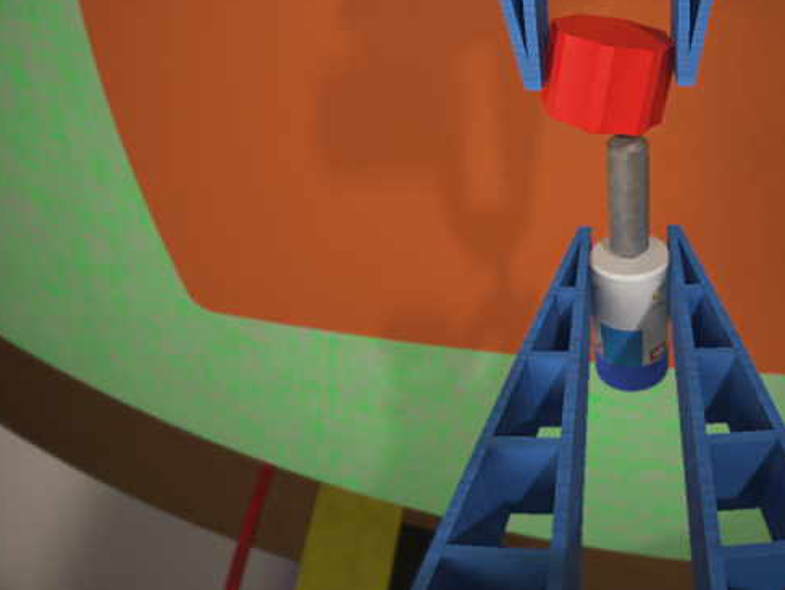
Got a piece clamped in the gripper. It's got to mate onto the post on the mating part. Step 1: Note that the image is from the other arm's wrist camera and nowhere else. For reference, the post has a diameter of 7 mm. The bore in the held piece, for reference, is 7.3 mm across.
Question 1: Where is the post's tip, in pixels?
(626, 133)
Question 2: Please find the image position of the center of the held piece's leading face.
(600, 110)
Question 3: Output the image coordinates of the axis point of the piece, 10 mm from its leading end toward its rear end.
(611, 50)
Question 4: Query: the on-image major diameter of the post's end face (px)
23 px
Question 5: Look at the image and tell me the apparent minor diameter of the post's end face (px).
9 px
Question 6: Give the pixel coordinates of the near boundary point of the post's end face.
(627, 138)
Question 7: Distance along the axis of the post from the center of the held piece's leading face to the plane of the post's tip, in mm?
3.9 mm
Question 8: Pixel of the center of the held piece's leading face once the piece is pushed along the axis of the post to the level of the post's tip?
(601, 133)
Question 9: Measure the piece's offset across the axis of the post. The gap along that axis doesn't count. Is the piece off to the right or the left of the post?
It's off to the left.
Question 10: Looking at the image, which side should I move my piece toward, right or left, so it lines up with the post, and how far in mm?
Right, 4.1 mm
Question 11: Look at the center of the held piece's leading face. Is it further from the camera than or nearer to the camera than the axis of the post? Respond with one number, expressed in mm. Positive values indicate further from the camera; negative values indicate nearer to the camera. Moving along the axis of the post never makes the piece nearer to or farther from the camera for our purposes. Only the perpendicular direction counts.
0.5
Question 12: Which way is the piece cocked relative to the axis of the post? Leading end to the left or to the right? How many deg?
left, 11.9°
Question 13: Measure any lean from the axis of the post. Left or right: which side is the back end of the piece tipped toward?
Right
